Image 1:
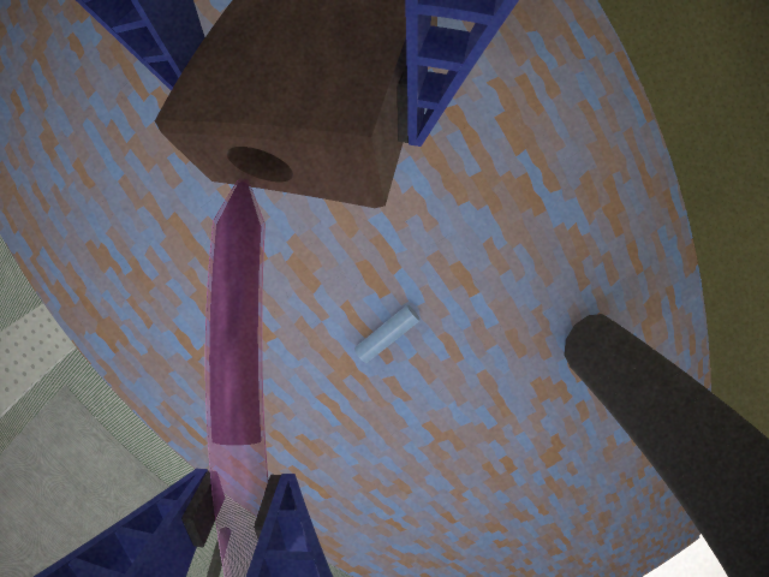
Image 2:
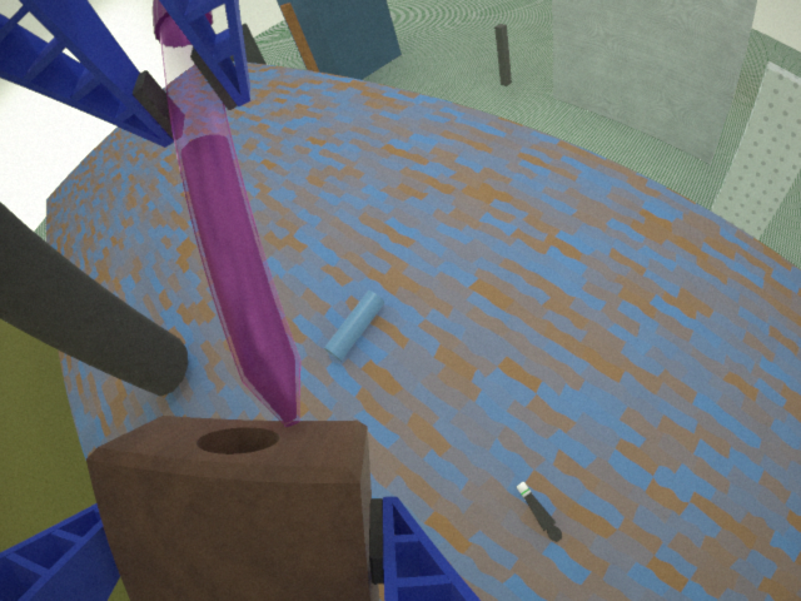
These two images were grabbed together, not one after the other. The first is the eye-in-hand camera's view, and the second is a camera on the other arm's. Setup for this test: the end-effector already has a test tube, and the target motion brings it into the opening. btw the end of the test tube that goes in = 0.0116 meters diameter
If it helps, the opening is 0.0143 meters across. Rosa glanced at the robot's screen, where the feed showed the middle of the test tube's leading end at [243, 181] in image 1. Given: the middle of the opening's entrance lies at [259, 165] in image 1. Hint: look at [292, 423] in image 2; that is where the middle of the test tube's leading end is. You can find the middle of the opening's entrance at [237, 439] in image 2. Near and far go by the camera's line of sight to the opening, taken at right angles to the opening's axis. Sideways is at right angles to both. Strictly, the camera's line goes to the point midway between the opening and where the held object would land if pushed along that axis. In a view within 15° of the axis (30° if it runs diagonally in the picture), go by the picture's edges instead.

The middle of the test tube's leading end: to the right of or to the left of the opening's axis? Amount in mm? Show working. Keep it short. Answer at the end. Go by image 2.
Tip at [292, 423], opening at [237, 439]
Gap along the axis ≈ 0.6 mm
Pushed straight in, it lands at [292, 426]
Its miss has a component of 55.8 px to the right
Scale that way ≈ 5.63 px/mm
Offset = 55.8 / 5.63 = 9.9 mm
=> Right, 9.9 mm
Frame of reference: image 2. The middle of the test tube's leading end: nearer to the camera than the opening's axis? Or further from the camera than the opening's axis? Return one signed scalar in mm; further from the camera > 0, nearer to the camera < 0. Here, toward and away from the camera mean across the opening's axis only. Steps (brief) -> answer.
Image 2: tip at [292, 423], opening at [237, 439]
Image 1: tip at [243, 181], opening at [259, 165]
Let g be the gap along the axis, d the offset away from image 2's camera, and s the offset to the right in image 2
s ≈ 9.9 mm
In image 2 it looks 2.0 mm out along the axis: 0.95 g + 0.3 d - 0.02 s = 2.0
In image 1 it looks -2.1 mm across the axis (right is positive): 0.77 d - 0.64 s = -2.1
Solving: g = 0.6 mm, d = 5.5 mm
=> 5.5
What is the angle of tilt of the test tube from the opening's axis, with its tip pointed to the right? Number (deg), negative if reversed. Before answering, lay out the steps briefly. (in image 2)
Tip at [292, 423]
50 mm back along its center line: [209, 170]
If it were straight, that would be at [286, 153]
The difference has a component of 75.9 px to the left
At about 5.17 px/mm, that's 75.9 / 5.17 = 14.7 mm
Its back end leans asin(14.7 / 50) = 17° that way, so its tip points to the right
=> 17
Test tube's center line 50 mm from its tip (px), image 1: [235, 415]
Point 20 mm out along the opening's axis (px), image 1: [224, 259]
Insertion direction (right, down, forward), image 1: [0.25, -0.95, 0.18]
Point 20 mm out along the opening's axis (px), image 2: [228, 319]
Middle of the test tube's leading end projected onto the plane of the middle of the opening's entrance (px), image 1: [244, 179]
